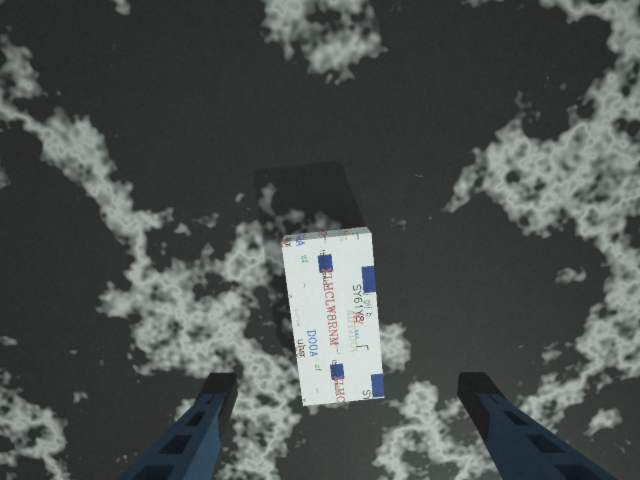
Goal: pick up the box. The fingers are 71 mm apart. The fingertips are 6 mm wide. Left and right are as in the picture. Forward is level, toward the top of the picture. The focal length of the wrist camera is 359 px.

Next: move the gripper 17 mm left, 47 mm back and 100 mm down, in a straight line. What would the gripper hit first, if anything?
The box
